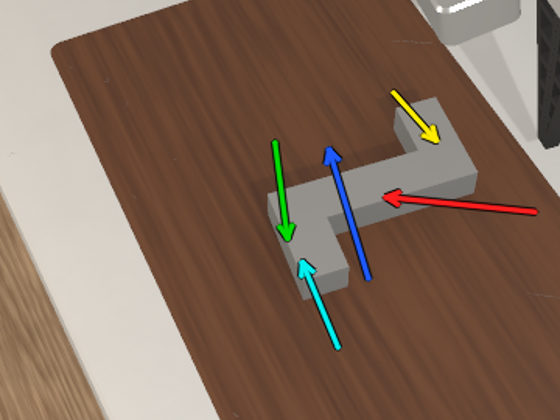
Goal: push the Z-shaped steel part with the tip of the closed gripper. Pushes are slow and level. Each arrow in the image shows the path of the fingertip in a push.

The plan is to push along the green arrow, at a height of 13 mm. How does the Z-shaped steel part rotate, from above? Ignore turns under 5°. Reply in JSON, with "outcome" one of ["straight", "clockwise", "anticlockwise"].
{"outcome": "anticlockwise"}
